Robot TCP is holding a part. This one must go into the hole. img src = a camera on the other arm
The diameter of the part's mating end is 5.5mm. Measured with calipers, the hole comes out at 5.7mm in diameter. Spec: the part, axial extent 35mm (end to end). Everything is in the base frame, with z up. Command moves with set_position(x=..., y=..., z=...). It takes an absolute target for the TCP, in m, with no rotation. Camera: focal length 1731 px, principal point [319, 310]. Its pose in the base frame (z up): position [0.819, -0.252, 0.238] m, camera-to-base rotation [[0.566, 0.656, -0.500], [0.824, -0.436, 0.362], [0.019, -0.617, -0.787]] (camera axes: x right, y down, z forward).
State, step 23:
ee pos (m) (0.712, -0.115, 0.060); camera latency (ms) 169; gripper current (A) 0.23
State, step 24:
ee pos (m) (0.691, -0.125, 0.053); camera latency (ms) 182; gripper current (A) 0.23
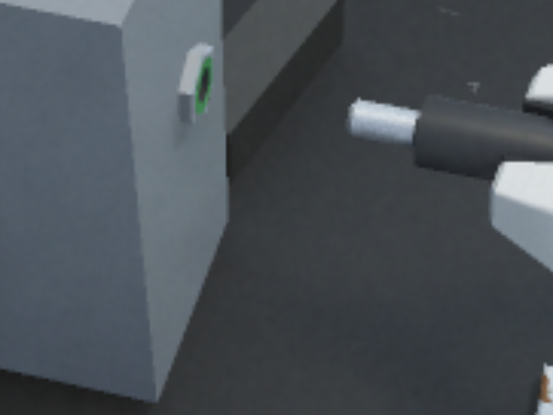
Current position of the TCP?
(0.691, -0.125, 0.053)

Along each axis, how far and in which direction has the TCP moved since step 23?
(-0.021, -0.010, -0.007)
